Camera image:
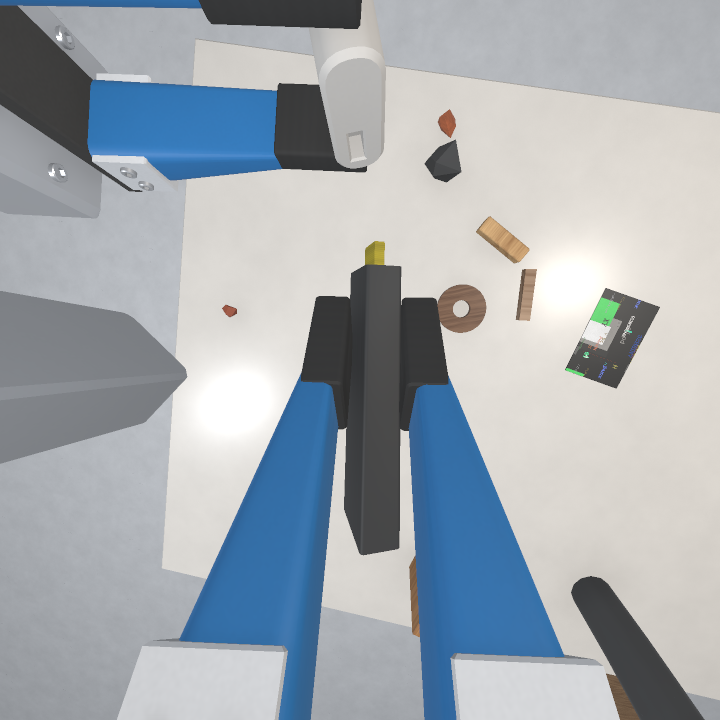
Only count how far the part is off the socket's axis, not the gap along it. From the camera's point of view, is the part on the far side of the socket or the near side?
The far side

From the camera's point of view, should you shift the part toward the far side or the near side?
The near side

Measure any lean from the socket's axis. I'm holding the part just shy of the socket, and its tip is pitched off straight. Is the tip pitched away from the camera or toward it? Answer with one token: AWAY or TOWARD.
TOWARD

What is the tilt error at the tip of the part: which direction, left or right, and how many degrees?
Right, 12°
